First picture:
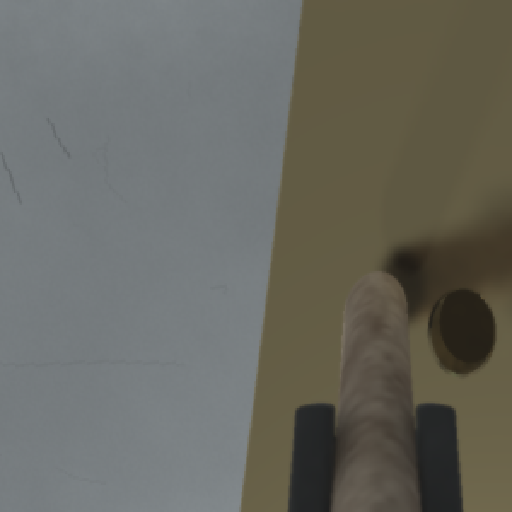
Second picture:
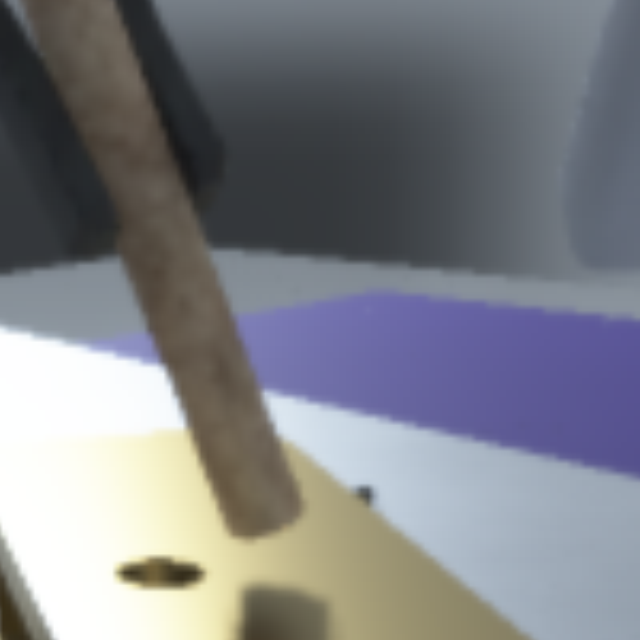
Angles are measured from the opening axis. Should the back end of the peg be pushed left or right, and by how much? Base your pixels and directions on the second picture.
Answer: Right, 20°

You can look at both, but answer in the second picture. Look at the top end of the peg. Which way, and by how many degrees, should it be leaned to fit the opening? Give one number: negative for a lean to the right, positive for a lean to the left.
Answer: -20°

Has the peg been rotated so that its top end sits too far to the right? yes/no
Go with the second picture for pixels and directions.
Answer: no

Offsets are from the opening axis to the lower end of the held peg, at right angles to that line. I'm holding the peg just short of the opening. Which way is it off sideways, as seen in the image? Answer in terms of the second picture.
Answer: Right.

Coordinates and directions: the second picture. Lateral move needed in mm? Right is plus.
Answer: -12 mm

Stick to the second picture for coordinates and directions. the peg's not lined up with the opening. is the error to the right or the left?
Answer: to the right

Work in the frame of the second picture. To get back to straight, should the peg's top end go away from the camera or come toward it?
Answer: Away

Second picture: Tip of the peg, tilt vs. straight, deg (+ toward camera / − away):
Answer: -3°

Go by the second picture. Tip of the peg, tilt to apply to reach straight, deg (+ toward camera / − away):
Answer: 3°
